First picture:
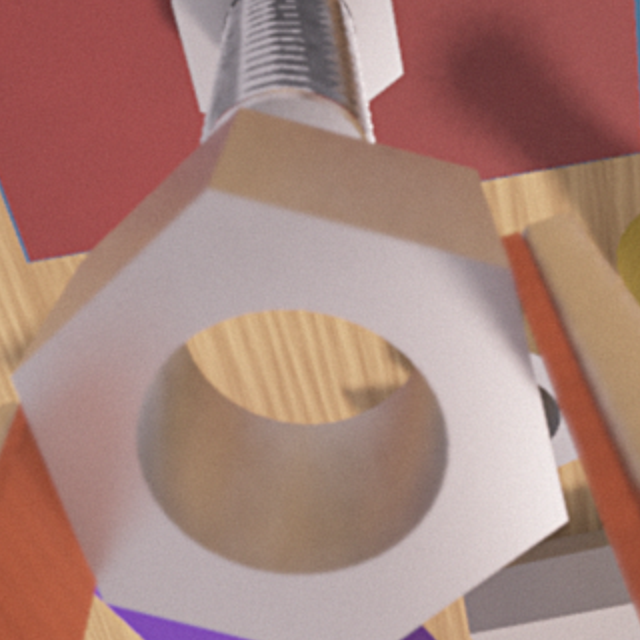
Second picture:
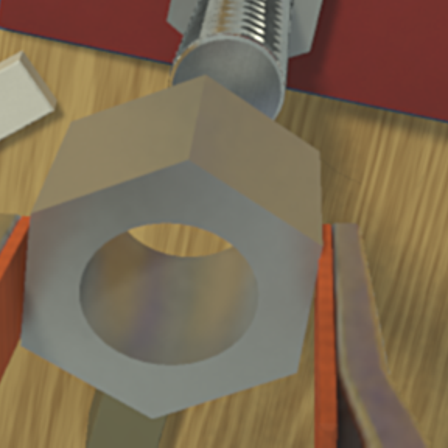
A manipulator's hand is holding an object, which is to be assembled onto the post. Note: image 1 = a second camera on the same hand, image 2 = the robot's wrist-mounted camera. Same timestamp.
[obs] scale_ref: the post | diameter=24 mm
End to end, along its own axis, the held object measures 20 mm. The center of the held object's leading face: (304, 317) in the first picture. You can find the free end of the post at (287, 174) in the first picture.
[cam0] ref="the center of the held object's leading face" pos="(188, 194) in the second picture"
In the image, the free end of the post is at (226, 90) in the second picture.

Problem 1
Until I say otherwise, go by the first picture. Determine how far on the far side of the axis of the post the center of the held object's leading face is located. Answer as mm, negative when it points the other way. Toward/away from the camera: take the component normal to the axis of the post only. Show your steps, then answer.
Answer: The first picture: leading end at (304, 317), post at (287, 174)
The second picture: leading end at (188, 194), post at (226, 90)
Let g be the gap along the axis, d the offset away from the first picture's camera, and s the offset to the right in the first picture
s ≈ 1.8 mm
In the first picture it looks 13.9 mm out along the axis: 0.45 g + 0.89 d - 0.01 s = 13.9
In the second picture it looks 16.7 mm out along the axis: 0.44 g - 0.88 d - 0.18 s = 16.7
Solving: g = 34.8 mm, d = -2.0 mm
Final answer: -2.0

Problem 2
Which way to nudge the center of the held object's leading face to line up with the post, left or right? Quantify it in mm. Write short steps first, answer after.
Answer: Leading end at (304, 317), post at (287, 174)
Gap along the axis ≈ 34.6 mm
Pushed straight on, it lands at (301, 160)
Its miss has a component of 13.9 px right
Scale that way ≈ 7.68 px/mm
Offset = 13.9 / 7.68 = 1.8 mm
Final answer: Left, 1.8 mm

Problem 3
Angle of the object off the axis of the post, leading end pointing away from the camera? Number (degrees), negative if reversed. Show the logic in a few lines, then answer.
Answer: If it were straight, the object would be seen about 36° from end-on
It's seen about 29° from end-on
Its rear end leans 36 - 29 = 7° closer to the camera, so its leading end points farther from the camera
Final answer: 7
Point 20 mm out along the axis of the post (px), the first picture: (286, 255)
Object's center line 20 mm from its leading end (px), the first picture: (291, 446)
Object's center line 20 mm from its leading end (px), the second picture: (169, 294)
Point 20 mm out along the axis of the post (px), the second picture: (214, 141)
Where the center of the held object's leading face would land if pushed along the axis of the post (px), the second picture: (213, 96)

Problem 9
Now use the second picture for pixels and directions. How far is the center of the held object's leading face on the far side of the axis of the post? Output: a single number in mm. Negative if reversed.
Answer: 1.7
